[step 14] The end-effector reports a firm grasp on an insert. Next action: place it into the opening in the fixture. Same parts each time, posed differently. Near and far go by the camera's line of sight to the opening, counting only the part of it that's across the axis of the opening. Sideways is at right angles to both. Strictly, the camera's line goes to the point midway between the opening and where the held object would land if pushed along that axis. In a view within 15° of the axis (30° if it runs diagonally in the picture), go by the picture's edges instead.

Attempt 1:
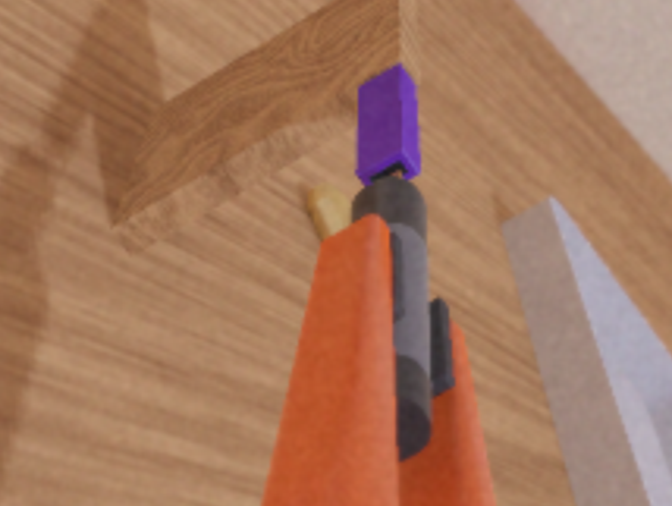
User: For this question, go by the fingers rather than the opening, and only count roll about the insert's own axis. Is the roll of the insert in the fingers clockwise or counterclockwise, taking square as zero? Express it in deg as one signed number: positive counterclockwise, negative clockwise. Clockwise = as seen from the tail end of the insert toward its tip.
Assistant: 0.0

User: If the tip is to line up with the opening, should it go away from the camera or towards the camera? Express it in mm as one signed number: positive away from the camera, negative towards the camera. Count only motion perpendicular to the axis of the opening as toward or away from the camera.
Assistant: 0.0

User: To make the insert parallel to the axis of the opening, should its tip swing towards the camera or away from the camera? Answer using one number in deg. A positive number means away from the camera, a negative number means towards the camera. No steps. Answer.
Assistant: 0.0

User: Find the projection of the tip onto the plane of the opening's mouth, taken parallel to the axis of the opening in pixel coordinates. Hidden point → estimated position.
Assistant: [388, 175]

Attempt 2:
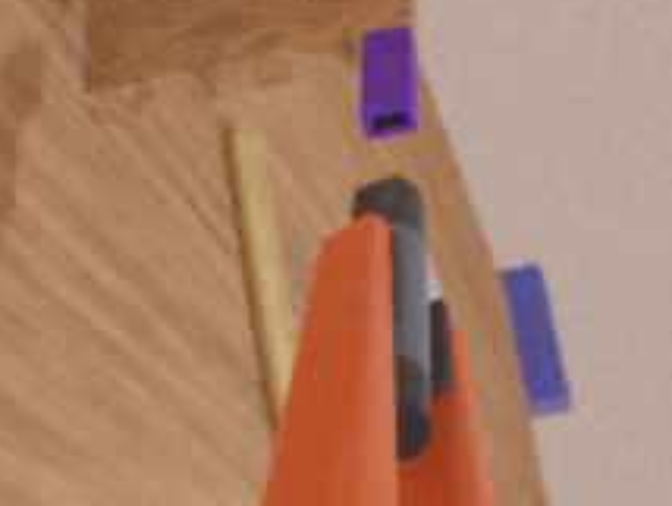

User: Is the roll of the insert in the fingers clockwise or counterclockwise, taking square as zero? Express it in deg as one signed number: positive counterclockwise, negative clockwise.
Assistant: -10.0

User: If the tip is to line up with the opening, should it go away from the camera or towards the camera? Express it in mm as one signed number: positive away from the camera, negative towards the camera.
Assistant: -3.9

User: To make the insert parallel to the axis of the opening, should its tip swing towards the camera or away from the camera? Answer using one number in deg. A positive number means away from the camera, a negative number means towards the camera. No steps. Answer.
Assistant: -0.1

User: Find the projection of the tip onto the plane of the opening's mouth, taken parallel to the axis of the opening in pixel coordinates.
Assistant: [388, 144]

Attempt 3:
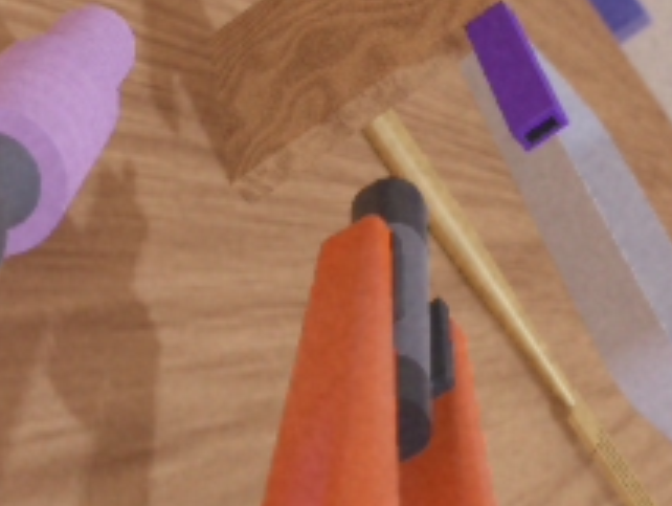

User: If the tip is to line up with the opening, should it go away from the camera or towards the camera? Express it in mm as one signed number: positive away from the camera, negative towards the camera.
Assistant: 10.4

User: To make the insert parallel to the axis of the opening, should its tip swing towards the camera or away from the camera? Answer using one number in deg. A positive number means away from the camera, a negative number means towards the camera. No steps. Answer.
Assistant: -14.4

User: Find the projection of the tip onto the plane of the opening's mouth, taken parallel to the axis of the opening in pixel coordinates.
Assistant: [375, 137]

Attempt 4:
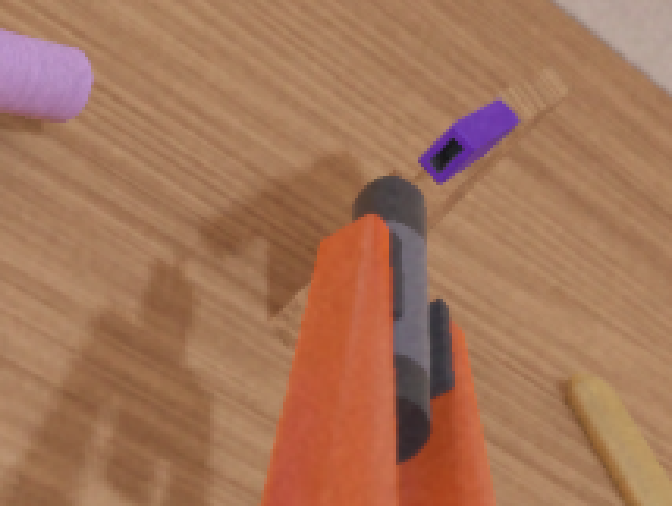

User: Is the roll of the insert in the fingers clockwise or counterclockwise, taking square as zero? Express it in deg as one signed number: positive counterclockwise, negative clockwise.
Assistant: 16.3

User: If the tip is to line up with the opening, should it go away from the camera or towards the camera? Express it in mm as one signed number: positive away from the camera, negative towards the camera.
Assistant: -7.6

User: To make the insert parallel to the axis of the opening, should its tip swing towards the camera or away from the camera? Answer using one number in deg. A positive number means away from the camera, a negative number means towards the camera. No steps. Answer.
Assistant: -5.2

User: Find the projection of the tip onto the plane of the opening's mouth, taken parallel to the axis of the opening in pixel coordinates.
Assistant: [401, 173]

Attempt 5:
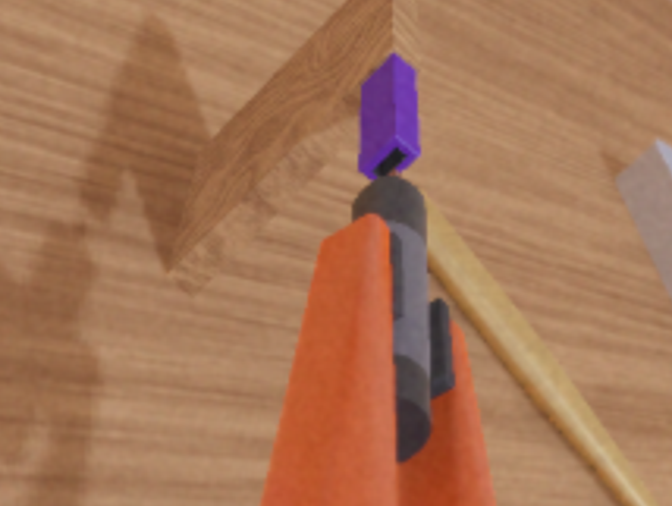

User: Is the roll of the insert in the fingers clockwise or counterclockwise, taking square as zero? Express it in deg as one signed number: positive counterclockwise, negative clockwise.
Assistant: 14.8

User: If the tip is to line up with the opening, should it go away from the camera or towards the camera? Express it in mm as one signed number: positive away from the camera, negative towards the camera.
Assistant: -0.2

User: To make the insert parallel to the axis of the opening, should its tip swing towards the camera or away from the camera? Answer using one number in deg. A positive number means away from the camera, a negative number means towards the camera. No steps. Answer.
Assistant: -0.1

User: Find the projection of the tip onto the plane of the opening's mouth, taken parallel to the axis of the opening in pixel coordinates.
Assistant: [388, 164]

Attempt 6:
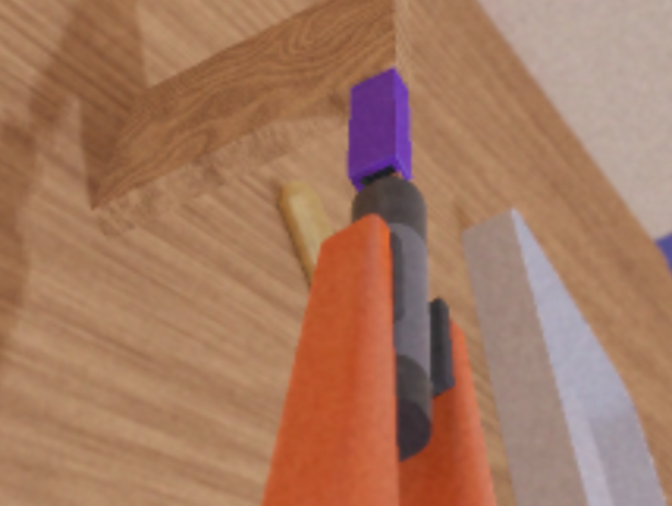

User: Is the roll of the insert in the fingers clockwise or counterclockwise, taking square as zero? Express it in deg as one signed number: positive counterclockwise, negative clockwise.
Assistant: 0.0

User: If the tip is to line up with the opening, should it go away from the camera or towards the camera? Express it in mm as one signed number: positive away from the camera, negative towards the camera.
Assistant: 0.3

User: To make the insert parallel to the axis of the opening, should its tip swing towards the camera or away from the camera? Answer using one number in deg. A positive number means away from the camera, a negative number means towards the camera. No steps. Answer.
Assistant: 0.0

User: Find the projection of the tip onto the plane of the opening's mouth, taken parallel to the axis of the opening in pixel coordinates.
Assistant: [388, 176]

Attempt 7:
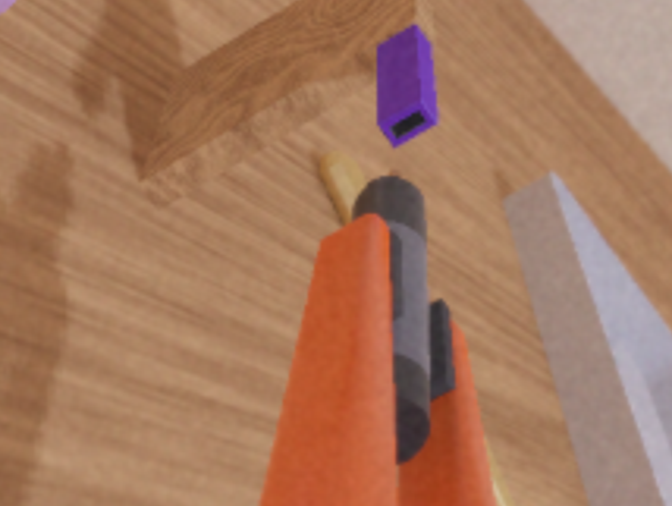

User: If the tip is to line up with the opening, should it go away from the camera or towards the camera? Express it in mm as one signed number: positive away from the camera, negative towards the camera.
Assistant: -2.0

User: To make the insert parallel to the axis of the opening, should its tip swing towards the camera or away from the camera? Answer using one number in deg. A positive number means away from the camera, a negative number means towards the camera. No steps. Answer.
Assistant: -0.2

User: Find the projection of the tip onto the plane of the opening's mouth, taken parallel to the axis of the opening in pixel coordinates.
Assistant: [387, 136]

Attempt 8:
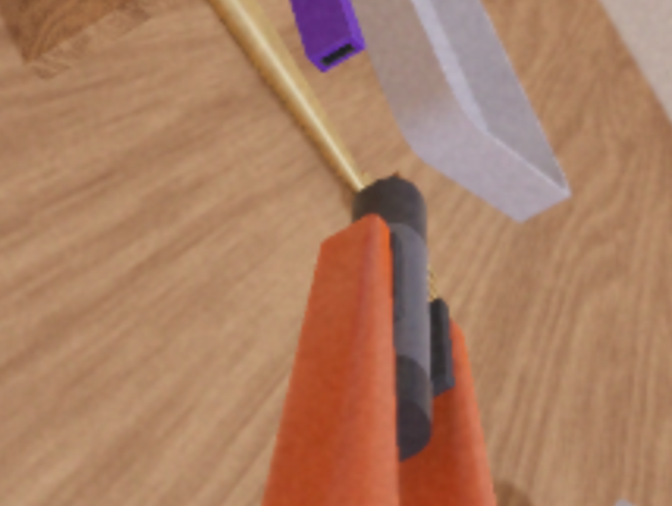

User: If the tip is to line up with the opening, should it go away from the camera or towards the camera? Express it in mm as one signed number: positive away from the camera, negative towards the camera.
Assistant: -2.8

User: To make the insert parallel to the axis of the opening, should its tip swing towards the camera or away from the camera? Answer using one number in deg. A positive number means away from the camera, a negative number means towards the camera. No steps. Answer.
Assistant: -30.8

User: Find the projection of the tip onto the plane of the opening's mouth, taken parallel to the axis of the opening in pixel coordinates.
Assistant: [349, 62]
